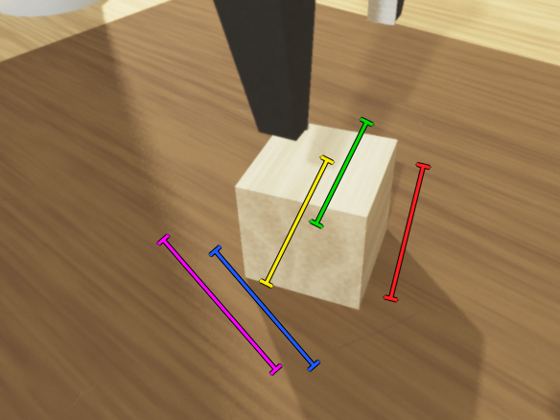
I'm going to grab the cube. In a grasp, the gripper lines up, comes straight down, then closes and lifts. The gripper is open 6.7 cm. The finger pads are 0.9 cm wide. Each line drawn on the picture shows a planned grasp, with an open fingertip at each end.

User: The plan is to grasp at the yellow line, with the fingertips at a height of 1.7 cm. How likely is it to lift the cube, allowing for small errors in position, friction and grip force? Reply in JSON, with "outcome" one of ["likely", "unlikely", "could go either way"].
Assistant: {"outcome": "likely"}
